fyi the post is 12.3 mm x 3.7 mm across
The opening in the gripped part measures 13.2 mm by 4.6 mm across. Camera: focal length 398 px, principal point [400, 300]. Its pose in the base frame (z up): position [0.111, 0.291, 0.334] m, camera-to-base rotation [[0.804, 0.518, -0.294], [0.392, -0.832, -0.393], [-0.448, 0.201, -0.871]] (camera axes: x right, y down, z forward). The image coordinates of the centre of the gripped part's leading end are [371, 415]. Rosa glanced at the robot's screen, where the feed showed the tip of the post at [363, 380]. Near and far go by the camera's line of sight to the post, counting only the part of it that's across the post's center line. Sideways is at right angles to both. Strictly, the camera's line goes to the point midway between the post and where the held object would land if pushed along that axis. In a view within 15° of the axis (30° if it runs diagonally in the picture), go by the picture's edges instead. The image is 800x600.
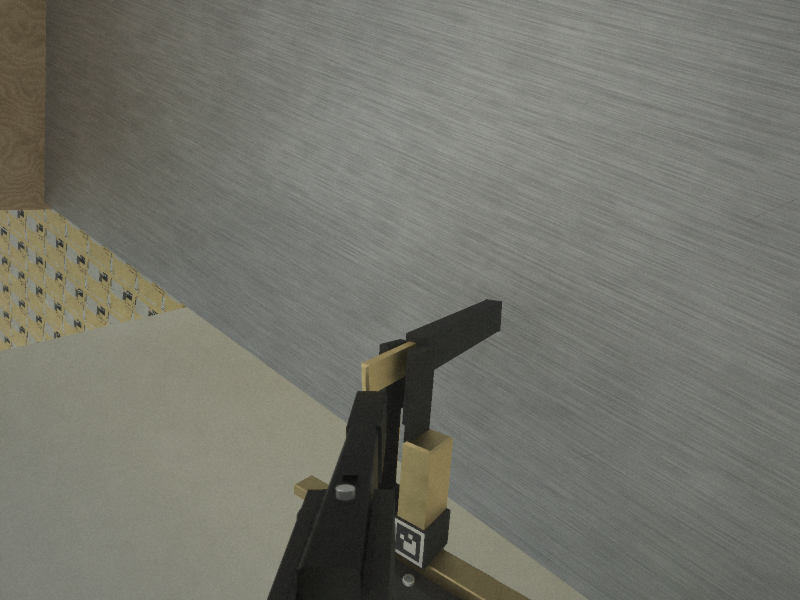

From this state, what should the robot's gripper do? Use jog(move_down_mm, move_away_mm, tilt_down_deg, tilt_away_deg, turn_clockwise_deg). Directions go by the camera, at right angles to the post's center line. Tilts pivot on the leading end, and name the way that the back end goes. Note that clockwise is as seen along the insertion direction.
jog(-12.4, 0.1, -19, 29, 0)
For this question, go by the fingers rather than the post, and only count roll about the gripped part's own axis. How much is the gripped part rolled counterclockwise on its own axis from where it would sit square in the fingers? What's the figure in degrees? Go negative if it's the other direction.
-1
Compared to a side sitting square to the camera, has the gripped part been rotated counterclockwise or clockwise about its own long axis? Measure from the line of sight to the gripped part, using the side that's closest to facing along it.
counterclockwise
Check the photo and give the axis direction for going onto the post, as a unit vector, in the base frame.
[0.15, 0.07, -0.99]
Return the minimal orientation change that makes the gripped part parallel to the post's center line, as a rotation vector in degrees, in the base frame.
[16, -31, 0]
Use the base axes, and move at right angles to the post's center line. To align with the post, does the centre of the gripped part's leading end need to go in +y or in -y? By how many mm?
+y, 5.6 mm
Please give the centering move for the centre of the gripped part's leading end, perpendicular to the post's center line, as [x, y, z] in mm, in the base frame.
[-11.0, 5.6, -1.3]
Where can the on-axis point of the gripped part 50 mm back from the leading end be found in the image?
[351, 520]
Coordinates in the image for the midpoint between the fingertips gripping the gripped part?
[352, 515]
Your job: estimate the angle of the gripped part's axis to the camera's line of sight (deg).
29 deg
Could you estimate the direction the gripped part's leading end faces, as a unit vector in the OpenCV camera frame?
[0.03, -0.21, 0.98]
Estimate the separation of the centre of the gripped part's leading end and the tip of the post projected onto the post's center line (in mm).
4.6 mm
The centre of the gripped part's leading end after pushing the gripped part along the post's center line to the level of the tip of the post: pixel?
[379, 410]
